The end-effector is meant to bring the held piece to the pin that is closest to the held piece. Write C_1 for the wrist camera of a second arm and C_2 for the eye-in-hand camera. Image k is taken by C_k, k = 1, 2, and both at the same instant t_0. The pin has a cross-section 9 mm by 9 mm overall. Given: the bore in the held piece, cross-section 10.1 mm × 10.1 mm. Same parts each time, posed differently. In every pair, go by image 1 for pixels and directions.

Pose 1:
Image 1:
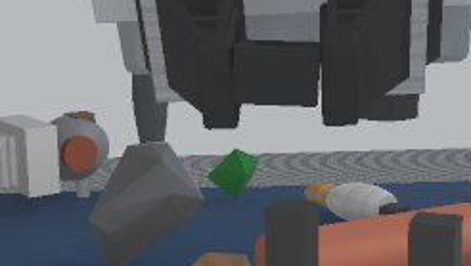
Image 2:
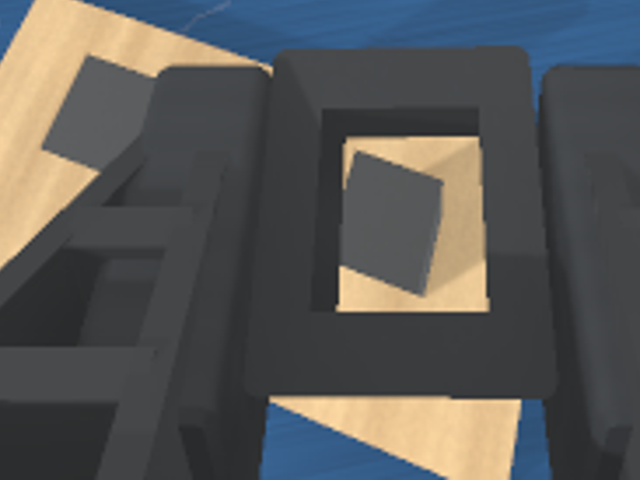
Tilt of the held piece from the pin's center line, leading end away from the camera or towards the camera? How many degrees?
away, 1°
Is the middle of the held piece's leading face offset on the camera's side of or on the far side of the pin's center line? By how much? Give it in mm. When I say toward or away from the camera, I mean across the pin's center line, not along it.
far side, 1.7 mm
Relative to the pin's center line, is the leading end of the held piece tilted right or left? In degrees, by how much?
left, 2°
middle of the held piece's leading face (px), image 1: (276,99)
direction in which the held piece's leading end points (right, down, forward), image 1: [-0.02, 0.98, 0.21]
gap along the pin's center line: 22.6 mm

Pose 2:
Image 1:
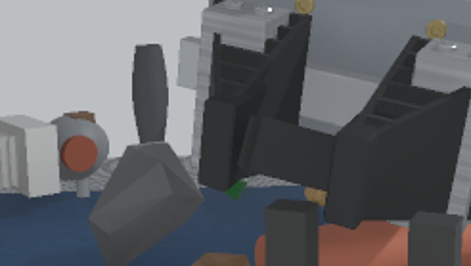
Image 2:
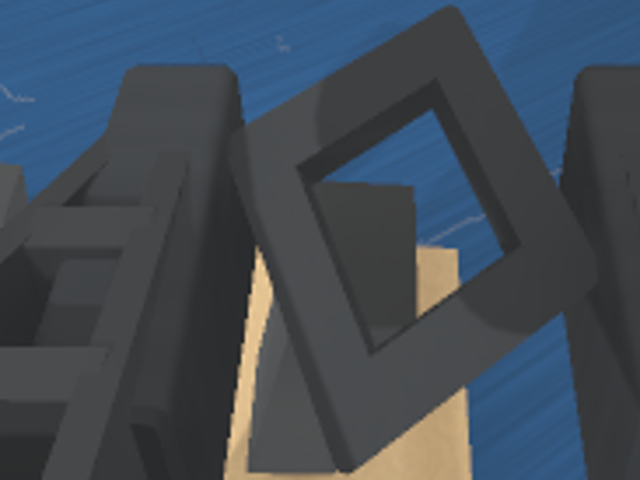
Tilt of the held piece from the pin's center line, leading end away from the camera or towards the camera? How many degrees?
towards, 12°
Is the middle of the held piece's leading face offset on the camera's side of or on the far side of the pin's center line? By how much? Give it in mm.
far side, 0.8 mm
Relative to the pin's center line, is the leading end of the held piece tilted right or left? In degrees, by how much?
left, 15°
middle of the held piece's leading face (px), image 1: (280,178)
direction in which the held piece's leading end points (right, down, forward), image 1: [-0.26, 0.97, 0.02]
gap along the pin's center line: 5.7 mm

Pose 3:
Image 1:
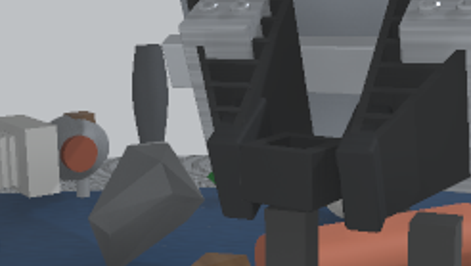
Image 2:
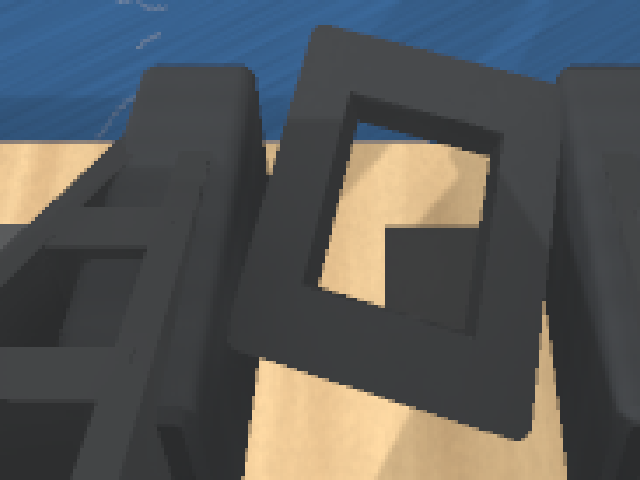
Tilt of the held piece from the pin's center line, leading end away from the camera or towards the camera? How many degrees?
0°
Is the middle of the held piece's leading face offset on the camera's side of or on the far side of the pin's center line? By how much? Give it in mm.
camera's side, 5.3 mm
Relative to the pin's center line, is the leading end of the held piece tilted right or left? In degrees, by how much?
0°
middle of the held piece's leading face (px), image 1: (297,197)
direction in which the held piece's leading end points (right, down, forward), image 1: [0.02, 0.98, 0.20]
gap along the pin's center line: 3.1 mm

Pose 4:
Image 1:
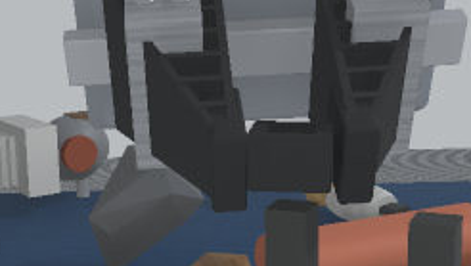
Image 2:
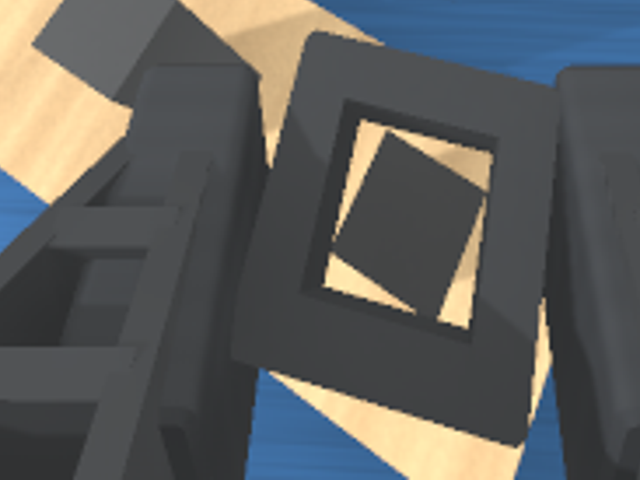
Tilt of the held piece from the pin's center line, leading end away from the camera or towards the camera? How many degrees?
0°
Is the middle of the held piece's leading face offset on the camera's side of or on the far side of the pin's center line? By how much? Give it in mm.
camera's side, 0.2 mm
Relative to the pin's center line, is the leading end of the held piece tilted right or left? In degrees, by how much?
left, 1°
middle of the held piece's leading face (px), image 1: (290,182)
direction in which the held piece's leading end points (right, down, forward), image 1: [0.01, 0.98, 0.21]
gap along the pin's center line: 5.1 mm

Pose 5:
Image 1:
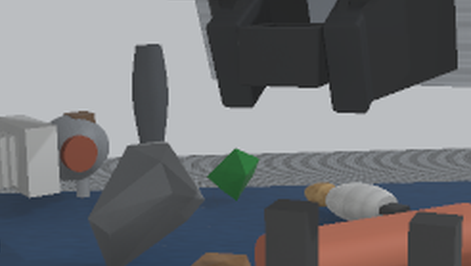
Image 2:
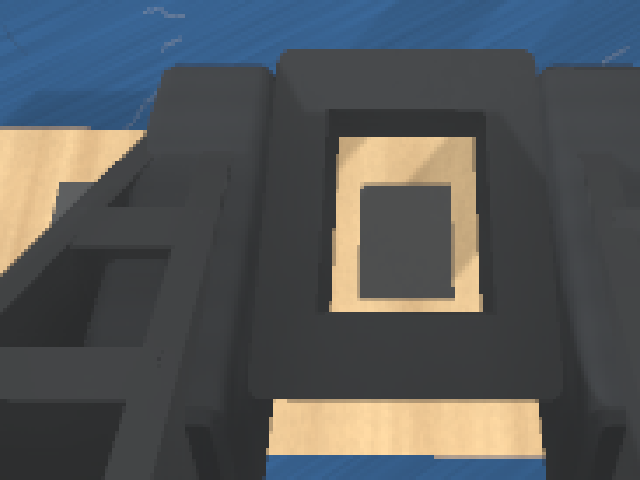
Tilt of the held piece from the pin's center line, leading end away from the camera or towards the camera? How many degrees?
0°
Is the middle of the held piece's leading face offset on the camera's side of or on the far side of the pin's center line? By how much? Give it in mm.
0.0 mm
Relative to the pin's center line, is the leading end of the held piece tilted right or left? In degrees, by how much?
0°
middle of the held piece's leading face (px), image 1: (291,81)
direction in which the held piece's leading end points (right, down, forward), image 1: [0.02, 0.98, 0.20]
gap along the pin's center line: 26.5 mm
